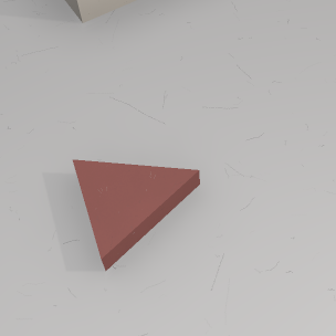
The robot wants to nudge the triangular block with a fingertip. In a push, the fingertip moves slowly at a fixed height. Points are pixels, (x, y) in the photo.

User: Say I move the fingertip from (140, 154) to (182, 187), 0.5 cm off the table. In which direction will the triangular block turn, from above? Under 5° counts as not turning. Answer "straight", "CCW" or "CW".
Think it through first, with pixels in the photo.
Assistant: In the photo, it goes mostly right.
The center of mass is at (126, 200).
The push's line passes above the center of mass.
Pushing right, above the center of mass, turns it clockwise.
Answer: CW
